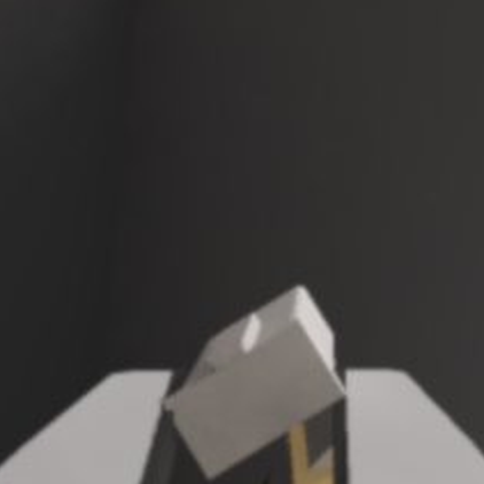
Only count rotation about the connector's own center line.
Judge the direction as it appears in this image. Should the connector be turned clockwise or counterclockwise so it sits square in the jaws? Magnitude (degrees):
Clockwise, 31 degrees

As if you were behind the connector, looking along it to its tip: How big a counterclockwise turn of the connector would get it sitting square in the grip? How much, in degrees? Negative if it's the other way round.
-31

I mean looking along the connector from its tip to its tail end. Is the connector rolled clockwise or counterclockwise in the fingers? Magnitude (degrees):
Clockwise, 31 degrees

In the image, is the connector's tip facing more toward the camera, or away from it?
Away

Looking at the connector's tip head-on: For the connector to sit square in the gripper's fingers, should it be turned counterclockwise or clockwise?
Counterclockwise
